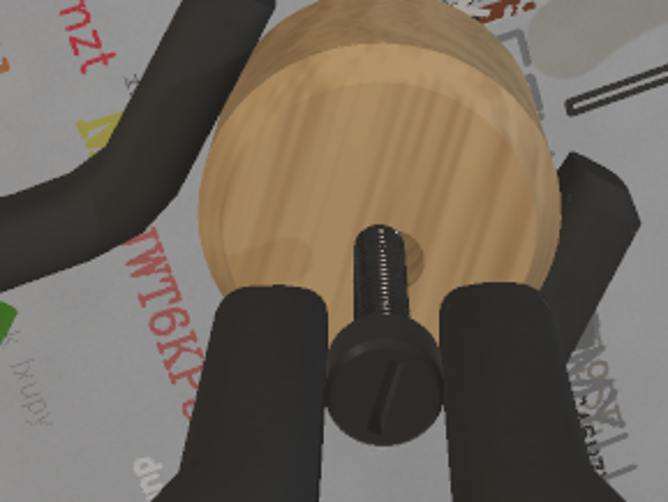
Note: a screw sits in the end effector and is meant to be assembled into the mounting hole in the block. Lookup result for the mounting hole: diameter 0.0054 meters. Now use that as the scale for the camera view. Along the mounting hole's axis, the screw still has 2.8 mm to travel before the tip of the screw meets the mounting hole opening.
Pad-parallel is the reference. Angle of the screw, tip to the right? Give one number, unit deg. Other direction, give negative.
-1

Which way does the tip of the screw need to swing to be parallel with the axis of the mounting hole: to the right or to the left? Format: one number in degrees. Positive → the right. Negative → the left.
1

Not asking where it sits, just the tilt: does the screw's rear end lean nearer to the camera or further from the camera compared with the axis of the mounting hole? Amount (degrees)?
0°

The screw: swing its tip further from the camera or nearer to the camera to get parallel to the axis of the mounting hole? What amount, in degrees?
0°

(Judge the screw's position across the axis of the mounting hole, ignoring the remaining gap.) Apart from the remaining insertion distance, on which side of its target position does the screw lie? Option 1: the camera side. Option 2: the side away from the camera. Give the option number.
1
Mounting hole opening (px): (390, 261)
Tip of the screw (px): (378, 246)
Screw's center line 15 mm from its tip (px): (383, 363)
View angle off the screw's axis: 29°
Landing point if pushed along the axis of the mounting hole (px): (378, 228)
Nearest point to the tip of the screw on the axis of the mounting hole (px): (390, 280)
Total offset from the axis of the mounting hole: 3.0 mm
